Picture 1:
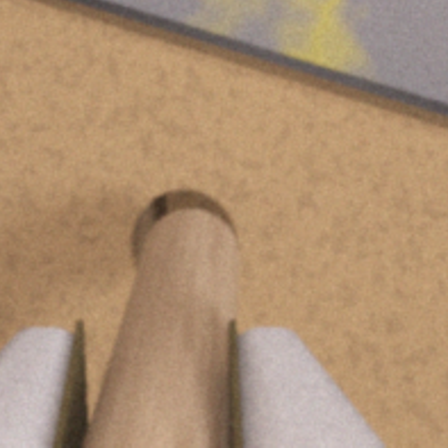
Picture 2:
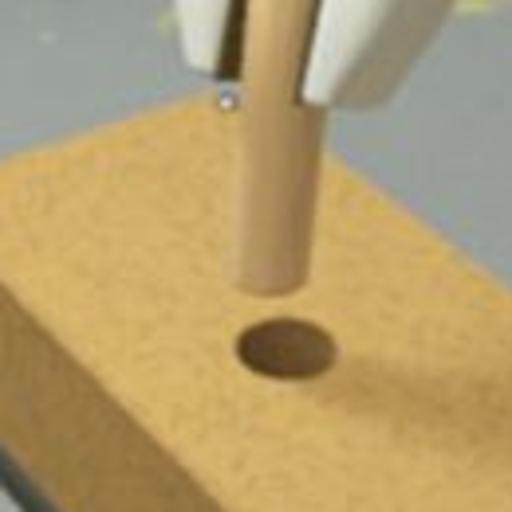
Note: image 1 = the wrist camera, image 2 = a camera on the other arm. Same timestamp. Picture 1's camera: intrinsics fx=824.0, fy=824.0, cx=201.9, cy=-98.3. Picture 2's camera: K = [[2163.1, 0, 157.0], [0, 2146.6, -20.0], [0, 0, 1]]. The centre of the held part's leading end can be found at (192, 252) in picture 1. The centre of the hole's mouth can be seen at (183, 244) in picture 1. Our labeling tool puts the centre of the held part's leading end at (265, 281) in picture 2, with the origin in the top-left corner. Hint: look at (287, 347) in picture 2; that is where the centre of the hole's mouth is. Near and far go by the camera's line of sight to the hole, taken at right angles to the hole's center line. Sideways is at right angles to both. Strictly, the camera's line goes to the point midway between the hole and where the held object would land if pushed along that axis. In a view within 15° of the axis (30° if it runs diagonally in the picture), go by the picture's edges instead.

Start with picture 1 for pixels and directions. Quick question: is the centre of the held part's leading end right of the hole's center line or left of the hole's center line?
Right

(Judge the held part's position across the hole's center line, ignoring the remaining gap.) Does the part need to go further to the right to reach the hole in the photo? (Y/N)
N

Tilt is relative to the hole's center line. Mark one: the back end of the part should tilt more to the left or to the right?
left

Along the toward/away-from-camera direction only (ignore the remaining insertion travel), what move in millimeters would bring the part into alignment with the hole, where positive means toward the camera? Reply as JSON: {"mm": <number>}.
{"mm": -2.8}

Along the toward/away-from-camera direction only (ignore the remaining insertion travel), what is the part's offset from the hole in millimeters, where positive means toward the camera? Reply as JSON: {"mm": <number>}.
{"mm": 2.8}

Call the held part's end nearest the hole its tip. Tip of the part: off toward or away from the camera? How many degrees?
Toward, 7.5°

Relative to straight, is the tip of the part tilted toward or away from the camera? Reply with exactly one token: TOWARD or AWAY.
TOWARD
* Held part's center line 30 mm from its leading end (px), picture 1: (161, 426)
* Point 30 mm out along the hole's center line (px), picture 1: (136, 331)
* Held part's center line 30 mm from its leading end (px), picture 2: (288, 60)
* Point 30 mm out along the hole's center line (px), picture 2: (294, 150)
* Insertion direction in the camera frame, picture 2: [0.00, 0.89, 0.46]
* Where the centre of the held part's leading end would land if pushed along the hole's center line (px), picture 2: (263, 346)
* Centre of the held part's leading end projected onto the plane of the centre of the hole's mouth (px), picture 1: (202, 230)

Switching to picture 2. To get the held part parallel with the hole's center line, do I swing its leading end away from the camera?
Yes

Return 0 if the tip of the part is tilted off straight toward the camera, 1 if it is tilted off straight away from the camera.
0
